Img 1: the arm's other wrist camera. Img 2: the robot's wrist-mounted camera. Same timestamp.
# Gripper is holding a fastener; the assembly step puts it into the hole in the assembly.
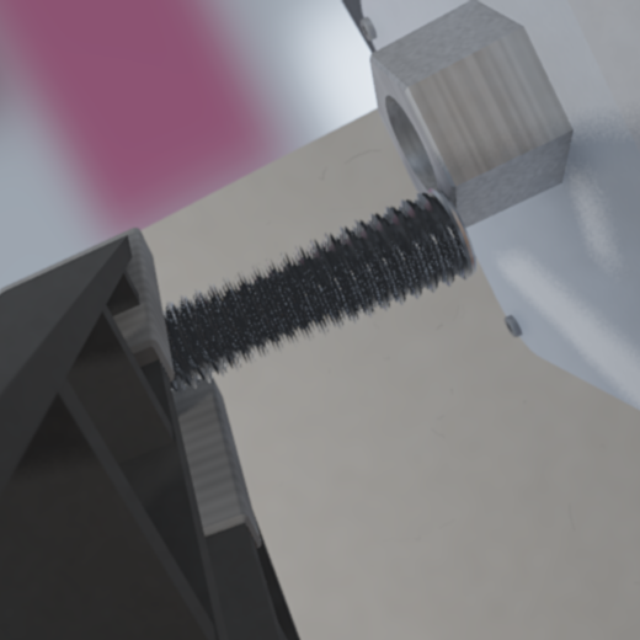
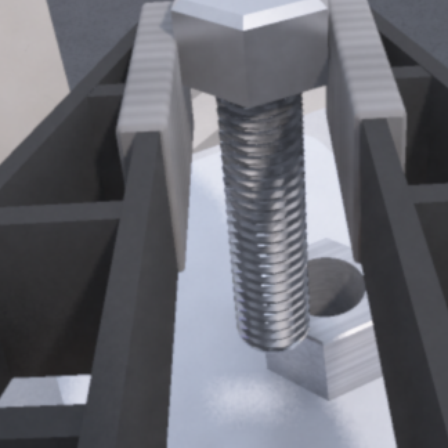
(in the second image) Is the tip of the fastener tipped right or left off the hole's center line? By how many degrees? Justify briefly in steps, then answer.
Tip at [273, 325]
50 mm back along its center line: [256, 51]
If it were straight, that would be at [234, 52]
The difference has a component of 22.1 px right
At about 7.72 px/mm, that's 22.1 / 7.72 = 2.9 mm
Its back end leans asin(2.9 / 50) = 3° that way, so its tip points left
So: 3 deg left
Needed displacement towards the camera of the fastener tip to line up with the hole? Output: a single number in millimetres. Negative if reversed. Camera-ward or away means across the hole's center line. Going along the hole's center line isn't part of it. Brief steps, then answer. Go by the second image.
The second image: tip at [273, 325], hole at [324, 286]
The first image: tip at [454, 230], hole at [410, 145]
Let g be the gap along the axis, d the offset away from the second image's camera, and s the offset to the right in the second image
s ≈ -9.1 mm
In the second image it looks -5.5 mm out along the axis: 0.7 g + 0.71 d + 0.03 s = -5.5
In the first image it looks -0.2 mm out along the axis: 0.98 g + 0.16 d - 0.07 s = -0.2
Solving: g = 0.4 mm, d = -7.8 mm
So: -7.8
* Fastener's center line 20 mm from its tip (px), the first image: [294, 297]
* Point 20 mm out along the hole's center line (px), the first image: [260, 221]
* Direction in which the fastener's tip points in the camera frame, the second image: [0.08, 0.87, 0.48]
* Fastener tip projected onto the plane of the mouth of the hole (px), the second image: [273, 327]
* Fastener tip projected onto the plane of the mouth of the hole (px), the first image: [458, 228]
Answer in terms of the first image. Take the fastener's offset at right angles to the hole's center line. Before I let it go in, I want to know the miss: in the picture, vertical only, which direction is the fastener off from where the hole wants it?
Down
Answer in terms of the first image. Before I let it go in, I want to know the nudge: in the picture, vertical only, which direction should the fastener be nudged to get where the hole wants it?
Up
